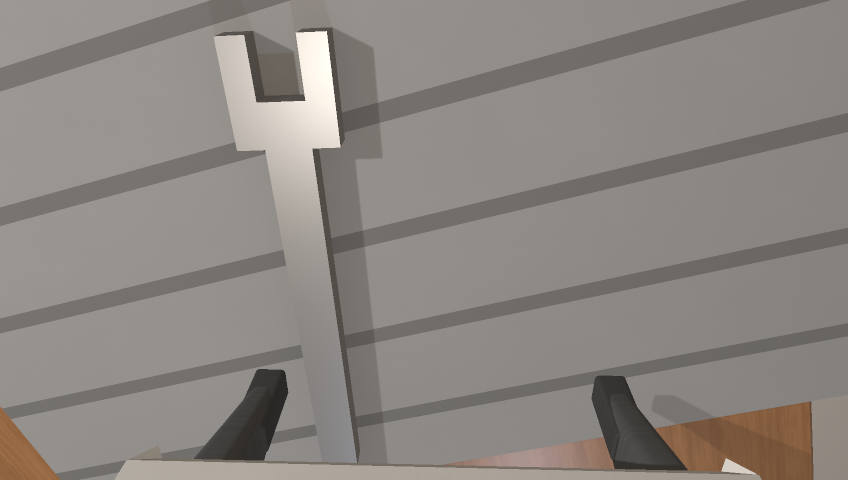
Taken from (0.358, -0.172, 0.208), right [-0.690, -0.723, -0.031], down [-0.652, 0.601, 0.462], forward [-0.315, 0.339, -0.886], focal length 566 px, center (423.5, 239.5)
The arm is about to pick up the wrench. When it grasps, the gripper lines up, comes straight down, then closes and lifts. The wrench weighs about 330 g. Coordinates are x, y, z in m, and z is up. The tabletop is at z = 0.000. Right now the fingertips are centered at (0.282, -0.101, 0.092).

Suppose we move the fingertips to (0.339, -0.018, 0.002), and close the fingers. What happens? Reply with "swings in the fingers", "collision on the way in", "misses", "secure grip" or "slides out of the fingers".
collision on the way in

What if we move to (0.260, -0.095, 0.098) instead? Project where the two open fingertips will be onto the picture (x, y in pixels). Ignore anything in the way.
(330, 453) and (629, 460)

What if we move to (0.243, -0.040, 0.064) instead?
(283, 474) and (502, 479)

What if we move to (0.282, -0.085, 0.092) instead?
(250, 410) and (544, 417)
